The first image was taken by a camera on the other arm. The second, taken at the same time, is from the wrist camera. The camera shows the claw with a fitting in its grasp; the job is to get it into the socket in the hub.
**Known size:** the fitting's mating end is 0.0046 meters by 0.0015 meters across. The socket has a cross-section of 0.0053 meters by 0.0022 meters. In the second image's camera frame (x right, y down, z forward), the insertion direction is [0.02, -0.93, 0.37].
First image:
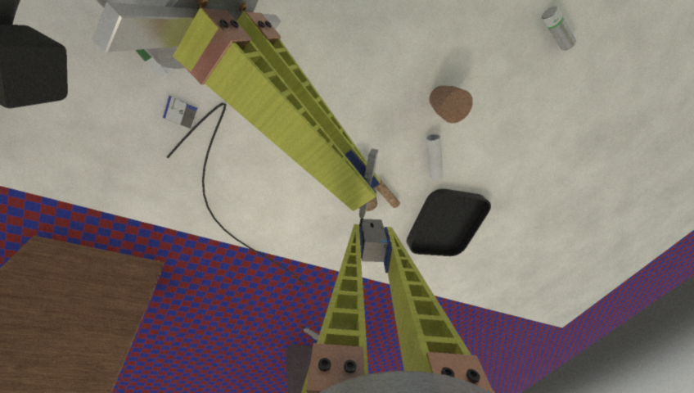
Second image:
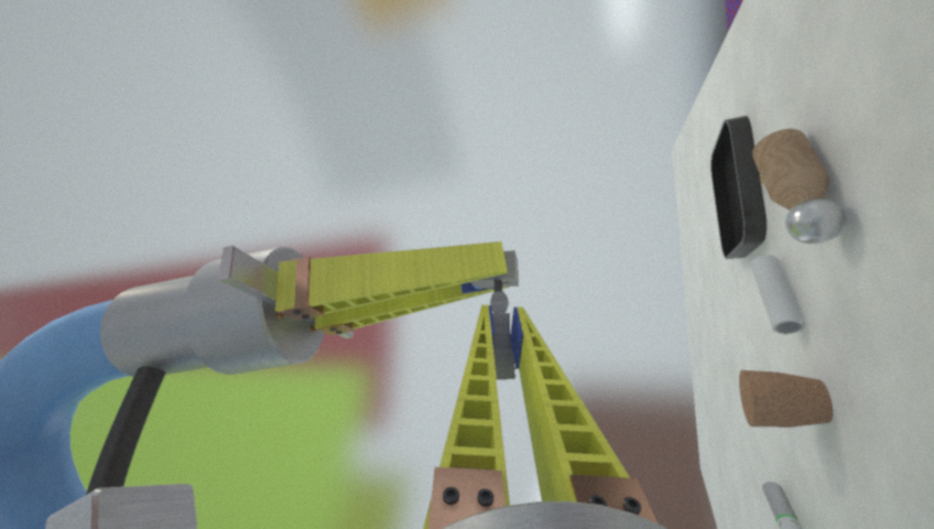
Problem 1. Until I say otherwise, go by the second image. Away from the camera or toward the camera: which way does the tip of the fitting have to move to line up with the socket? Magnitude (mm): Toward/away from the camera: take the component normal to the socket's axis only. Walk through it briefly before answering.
The second image: tip at (497, 279), socket at (504, 282)
The first image: tip at (360, 225), socket at (371, 225)
Let g be the gap along the axis, d the offset away from the second image's camera, and s the offset to the right in the second image
s ≈ -3.3 mm
In the second image it looks -1.5 mm out along the axis: 0.94 g + 0.33 d = -1.5
In the first image it looks -7.3 mm across the axis (right is positive): 1.0 d - 0.05 s = -7.3
Solving: g = 1.0 mm, d = -7.5 mm
Answer: away, 7.5 mm

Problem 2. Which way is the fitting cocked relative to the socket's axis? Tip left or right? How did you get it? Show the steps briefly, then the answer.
Tip at (497, 279)
50 mm back along its center line: (503, 377)
If it were straight, that would be at (498, 377)
The difference has a component of 4.2 px right
At about 2.07 px/mm, that's 4.2 / 2.07 = 2.0 mm
Its tail end leans asin(2.0 / 50) = 2° that way, so its tip points left
Answer: left
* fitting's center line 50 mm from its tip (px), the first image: (373, 153)
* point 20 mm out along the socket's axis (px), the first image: (376, 199)
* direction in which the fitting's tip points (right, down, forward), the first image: [-0.13, 0.88, 0.46]
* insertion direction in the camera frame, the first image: [-0.09, 0.86, 0.50]
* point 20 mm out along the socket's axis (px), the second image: (504, 318)
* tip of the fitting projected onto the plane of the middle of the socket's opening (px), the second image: (497, 278)
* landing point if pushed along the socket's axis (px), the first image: (360, 226)

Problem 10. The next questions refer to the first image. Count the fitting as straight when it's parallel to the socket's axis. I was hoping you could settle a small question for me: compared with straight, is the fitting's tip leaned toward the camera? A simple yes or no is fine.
Yes

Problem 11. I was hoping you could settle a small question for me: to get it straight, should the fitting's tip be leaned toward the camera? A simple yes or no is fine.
No
